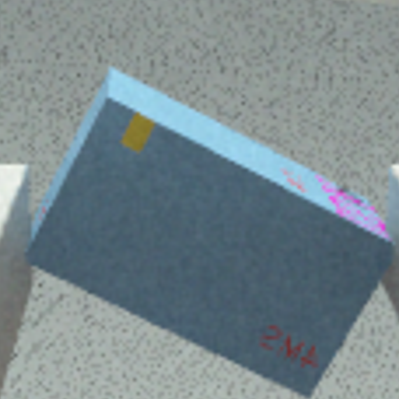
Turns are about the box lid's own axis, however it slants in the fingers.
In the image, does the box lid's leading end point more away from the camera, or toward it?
Away
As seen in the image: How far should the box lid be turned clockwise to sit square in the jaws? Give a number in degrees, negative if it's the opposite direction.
-28
